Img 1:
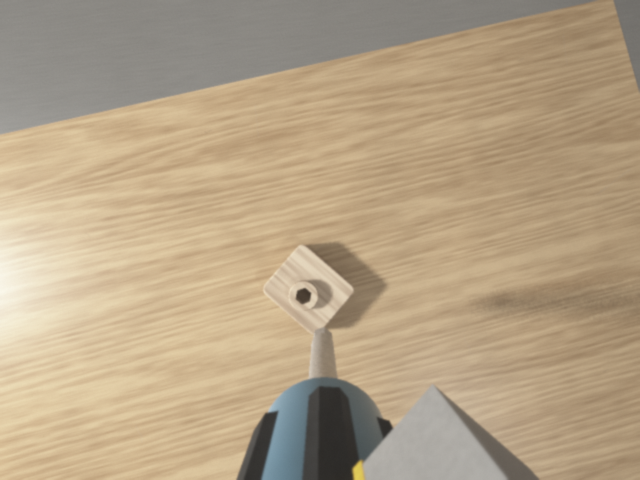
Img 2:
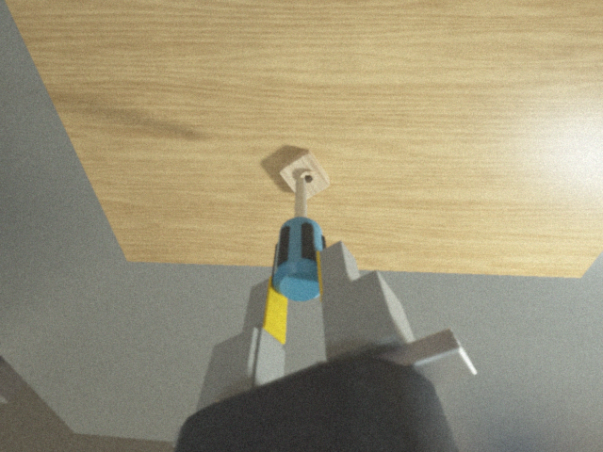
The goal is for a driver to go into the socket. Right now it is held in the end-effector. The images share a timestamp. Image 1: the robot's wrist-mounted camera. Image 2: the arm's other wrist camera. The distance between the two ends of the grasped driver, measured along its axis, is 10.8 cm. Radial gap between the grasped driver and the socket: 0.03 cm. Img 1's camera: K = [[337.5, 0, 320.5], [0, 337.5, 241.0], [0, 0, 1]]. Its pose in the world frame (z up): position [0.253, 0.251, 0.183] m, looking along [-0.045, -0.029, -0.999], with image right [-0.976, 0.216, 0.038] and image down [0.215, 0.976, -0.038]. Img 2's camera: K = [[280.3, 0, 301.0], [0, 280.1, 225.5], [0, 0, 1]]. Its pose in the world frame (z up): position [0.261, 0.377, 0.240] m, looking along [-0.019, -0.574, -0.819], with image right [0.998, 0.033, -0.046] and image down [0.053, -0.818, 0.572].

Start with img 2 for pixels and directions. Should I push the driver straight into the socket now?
Not yet. Swing the driver's rear end 2.5 degrees left, pivoting on its tip. Shift the driver 6 mm right and 13 mm to the far side. Then guide it straight in.
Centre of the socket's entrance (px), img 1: (303, 296)
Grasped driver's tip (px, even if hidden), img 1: (322, 336)
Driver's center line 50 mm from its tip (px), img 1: (323, 393)
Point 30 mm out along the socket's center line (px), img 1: (302, 305)
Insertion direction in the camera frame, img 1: [-0.04, 0.04, 1.00]
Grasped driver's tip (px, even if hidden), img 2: (300, 181)
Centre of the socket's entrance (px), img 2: (308, 179)
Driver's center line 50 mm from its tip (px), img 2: (300, 216)
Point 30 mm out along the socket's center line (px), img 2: (307, 195)
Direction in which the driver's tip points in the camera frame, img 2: [0.00, -0.55, 0.84]
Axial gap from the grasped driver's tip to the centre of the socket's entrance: 33 mm
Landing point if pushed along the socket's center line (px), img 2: (302, 164)
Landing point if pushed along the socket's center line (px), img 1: (319, 320)
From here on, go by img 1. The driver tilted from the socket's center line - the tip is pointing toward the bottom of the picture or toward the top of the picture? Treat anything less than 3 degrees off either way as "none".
none
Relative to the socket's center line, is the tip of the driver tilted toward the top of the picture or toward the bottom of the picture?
Up
